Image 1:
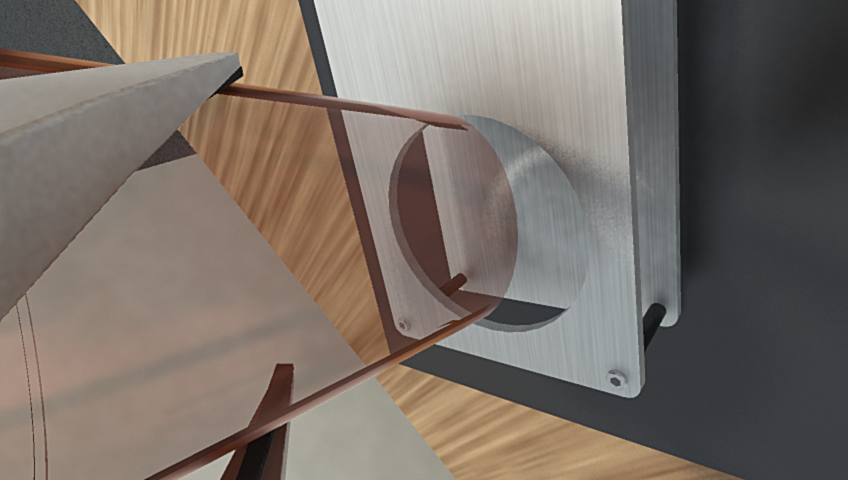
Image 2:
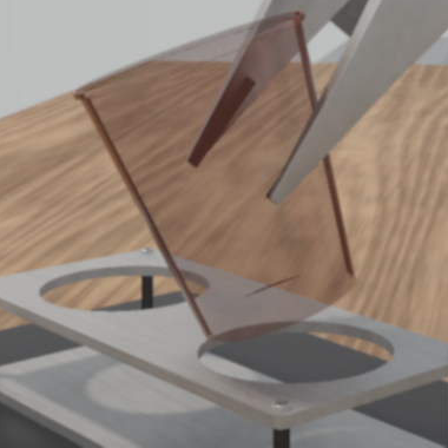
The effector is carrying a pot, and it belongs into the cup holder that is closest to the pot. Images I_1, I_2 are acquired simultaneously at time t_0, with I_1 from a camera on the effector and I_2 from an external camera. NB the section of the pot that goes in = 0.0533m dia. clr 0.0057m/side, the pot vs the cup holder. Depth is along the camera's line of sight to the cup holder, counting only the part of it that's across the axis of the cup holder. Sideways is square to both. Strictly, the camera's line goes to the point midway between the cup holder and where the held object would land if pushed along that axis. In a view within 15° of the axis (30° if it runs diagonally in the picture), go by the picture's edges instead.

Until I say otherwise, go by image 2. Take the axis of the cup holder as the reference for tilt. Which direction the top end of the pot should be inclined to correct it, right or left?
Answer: It should be inclined to the right.
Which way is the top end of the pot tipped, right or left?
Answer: It's tipped left.
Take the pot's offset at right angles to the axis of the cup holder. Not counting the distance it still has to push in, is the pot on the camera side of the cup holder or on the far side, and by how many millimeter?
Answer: On the far side, 6.3 mm.
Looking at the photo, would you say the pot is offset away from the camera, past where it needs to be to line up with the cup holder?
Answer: Yes
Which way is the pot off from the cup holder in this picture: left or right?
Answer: left
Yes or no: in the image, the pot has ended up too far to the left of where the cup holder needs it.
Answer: Yes
